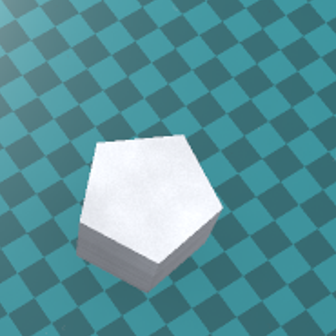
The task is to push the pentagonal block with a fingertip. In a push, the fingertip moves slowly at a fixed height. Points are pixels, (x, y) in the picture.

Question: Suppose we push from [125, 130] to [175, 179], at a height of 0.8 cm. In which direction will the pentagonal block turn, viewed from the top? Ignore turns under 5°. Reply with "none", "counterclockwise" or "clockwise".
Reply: clockwise
